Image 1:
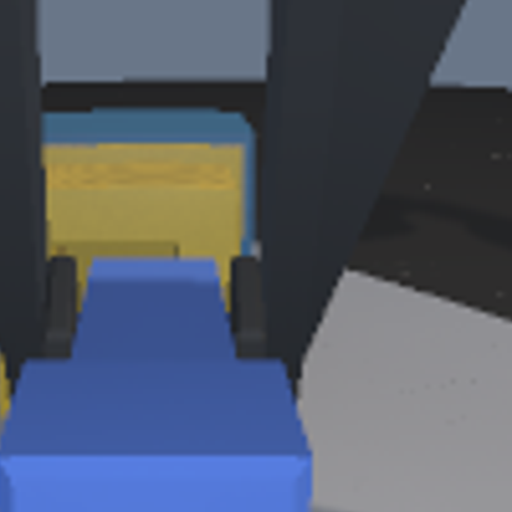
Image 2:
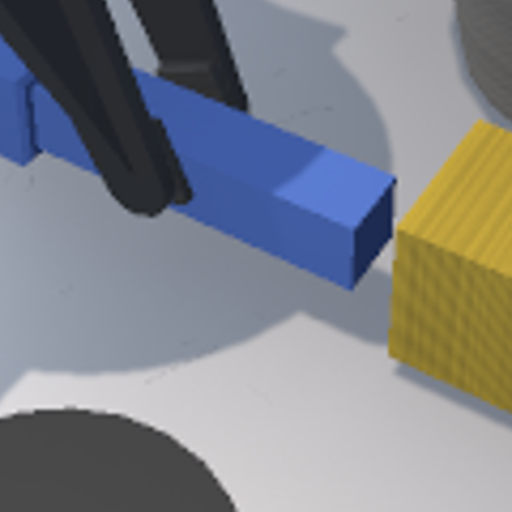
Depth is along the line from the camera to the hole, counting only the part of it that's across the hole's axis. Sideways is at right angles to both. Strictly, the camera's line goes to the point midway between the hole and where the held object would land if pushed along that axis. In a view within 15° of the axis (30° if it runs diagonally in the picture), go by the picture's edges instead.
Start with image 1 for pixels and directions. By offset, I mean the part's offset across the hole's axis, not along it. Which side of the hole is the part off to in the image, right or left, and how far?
Right, 4.2 mm
